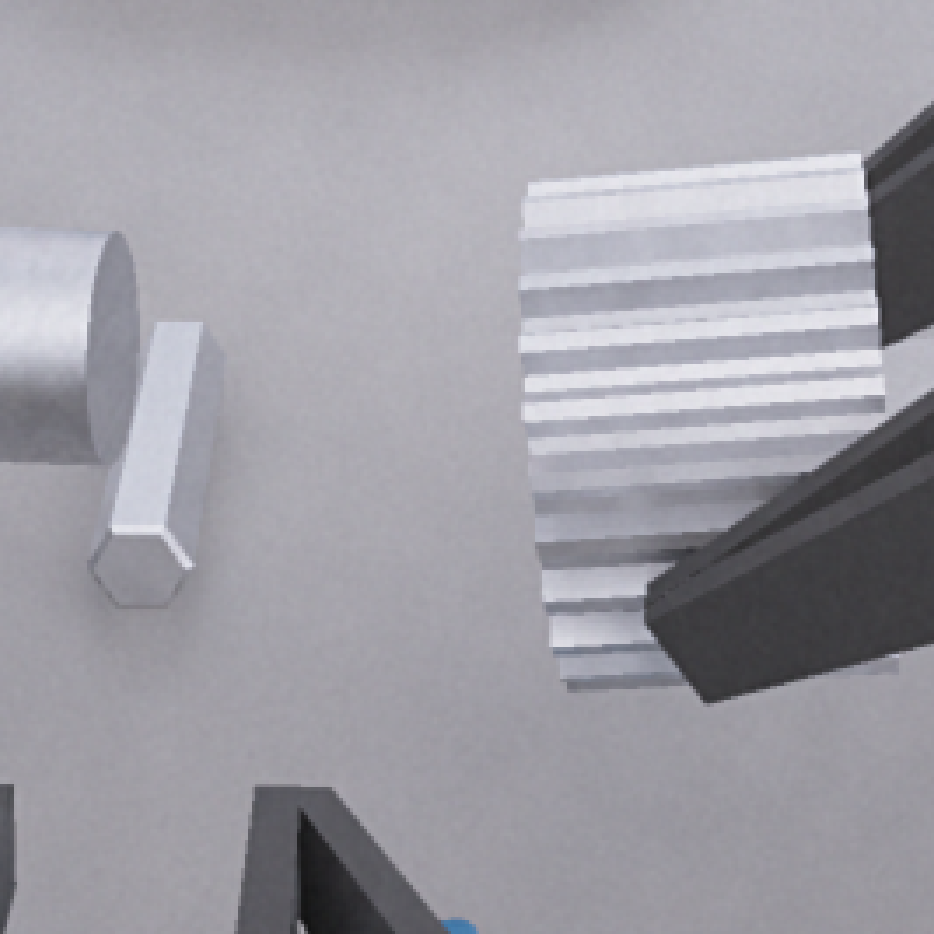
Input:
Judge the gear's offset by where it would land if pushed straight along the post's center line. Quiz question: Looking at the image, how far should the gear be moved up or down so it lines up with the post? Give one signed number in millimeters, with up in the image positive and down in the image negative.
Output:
+3.7 mm

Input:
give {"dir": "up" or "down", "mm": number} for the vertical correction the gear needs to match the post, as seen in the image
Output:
{"dir": "up", "mm": 3.7}

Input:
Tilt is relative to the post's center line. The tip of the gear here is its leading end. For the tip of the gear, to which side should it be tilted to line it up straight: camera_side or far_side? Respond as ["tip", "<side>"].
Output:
["tip", "camera_side"]

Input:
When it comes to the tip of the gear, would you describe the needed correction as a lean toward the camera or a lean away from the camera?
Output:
Toward

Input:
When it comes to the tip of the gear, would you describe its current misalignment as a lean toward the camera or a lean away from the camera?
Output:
Away

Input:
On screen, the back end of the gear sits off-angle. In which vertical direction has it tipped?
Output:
Up

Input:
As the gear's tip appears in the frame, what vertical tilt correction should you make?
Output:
Tip tilted up

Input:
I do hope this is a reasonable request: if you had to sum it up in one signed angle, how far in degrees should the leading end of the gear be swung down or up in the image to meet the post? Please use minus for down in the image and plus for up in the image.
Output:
+6.9°

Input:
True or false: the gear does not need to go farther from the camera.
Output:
True

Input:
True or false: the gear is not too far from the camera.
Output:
False

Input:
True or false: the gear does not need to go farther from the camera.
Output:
True
